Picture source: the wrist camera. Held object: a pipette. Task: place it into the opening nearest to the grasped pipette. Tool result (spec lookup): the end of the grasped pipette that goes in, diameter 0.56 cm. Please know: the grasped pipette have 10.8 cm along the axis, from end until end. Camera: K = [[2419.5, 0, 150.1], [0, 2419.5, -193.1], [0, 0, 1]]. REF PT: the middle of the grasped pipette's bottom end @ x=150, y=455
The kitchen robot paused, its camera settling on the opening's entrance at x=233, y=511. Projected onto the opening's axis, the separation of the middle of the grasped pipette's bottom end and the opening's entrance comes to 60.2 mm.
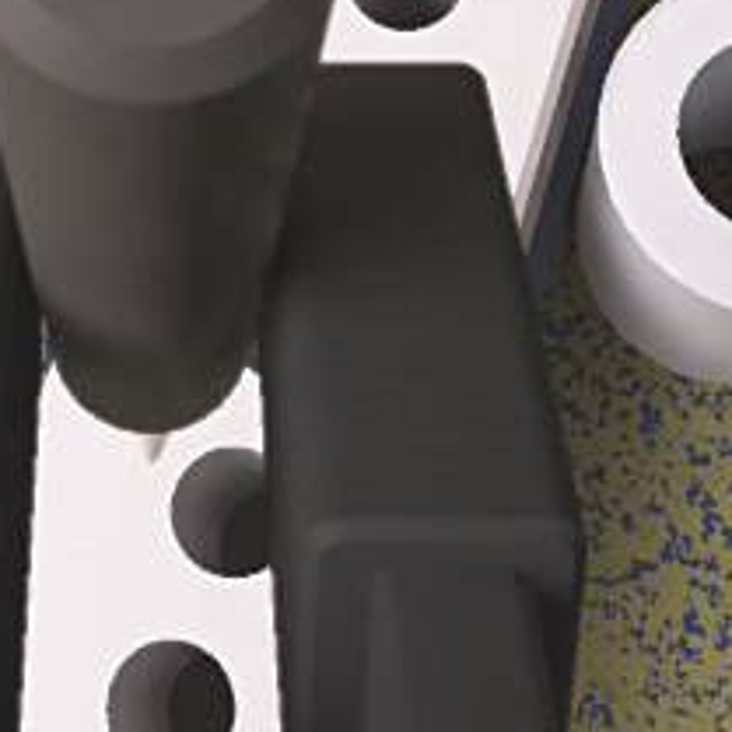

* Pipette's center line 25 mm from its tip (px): x=150, y=400
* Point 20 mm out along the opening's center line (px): x=211, y=492
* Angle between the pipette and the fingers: 49 degrees
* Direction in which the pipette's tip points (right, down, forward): [0.00, 0.37, 0.93]
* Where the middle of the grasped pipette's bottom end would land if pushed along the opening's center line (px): x=234, y=522
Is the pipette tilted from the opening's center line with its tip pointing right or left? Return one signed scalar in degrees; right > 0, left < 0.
-7
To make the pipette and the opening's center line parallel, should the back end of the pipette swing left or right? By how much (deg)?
Left, 7 degrees
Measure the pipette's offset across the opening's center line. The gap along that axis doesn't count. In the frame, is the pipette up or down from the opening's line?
It's down from the line in the frame.
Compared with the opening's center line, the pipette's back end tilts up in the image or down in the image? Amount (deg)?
Up, 1 degree
